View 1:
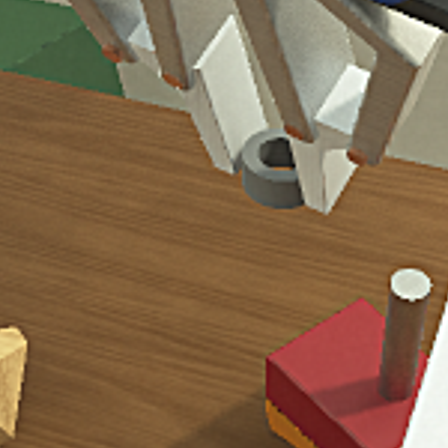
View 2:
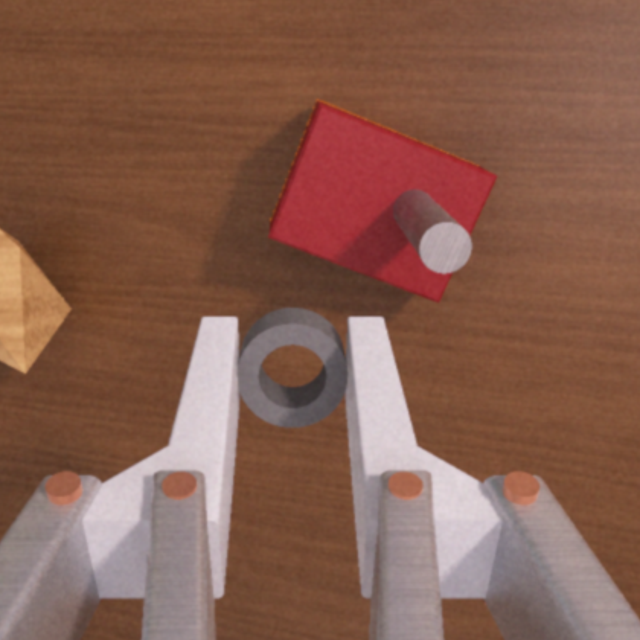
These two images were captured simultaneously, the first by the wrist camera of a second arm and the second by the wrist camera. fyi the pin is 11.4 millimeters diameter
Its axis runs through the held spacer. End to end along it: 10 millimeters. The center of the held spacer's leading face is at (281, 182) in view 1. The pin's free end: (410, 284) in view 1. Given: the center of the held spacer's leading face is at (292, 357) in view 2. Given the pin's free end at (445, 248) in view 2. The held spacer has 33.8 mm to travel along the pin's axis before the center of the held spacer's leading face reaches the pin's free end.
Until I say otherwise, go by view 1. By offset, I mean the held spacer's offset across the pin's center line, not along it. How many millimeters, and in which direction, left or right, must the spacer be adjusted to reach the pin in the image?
36.1 mm, right

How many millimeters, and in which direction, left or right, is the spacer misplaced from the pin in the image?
36.1 mm, left
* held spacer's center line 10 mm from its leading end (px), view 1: (282, 154)
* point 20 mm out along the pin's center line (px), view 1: (417, 236)
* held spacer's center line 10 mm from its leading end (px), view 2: (292, 376)
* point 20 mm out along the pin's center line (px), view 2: (463, 269)
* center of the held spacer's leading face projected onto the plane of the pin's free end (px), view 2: (292, 306)
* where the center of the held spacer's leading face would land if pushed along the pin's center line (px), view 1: (279, 268)

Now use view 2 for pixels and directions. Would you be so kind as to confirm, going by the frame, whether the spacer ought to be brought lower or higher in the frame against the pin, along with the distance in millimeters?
Higher, 13.4 mm

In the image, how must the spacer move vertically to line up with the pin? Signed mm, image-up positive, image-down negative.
+13.4 mm
